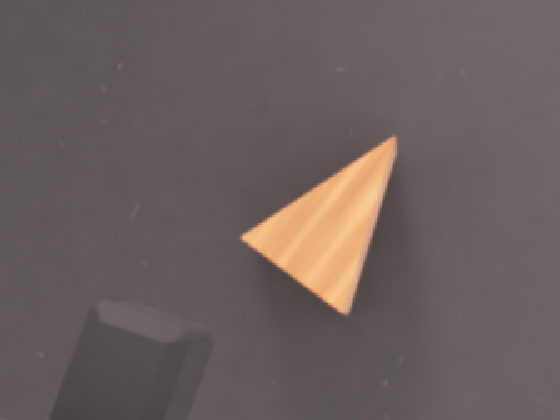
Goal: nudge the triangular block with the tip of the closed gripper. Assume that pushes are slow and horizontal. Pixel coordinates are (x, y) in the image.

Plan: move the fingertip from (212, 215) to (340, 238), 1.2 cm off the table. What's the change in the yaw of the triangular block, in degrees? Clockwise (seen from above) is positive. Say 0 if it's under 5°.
-35
